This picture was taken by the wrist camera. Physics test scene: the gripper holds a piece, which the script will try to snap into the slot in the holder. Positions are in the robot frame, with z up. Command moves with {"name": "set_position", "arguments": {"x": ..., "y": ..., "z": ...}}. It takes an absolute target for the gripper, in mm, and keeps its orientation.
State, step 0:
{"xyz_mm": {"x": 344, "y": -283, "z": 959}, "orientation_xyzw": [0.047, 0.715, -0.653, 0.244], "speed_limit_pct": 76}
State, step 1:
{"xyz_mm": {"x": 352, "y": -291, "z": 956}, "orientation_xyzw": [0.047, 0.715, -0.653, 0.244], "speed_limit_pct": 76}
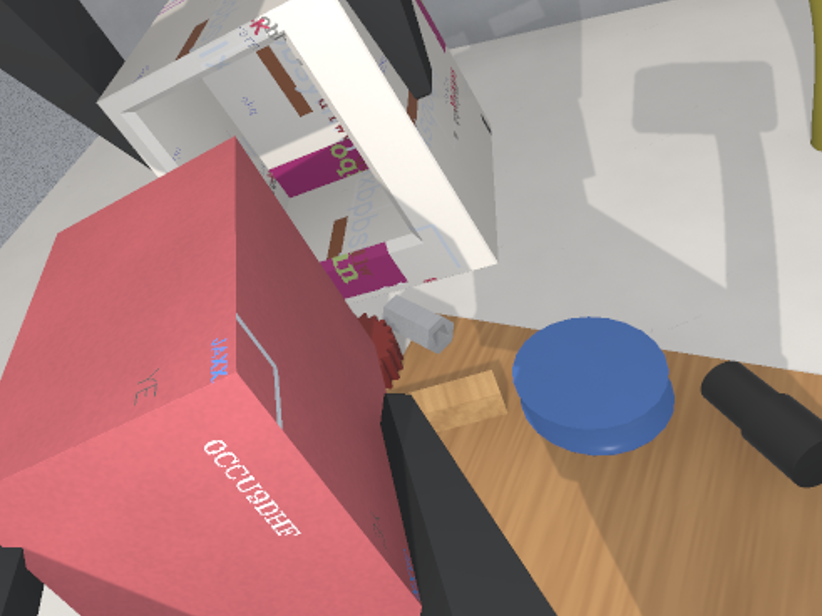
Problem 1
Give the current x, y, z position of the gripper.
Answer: {"x": 352, "y": -291, "z": 956}

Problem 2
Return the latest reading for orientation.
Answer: [0.047, 0.715, -0.653, 0.244]

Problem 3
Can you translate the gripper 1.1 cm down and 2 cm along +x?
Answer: {"name": "set_position", "arguments": {"x": 372, "y": -291, "z": 945}}
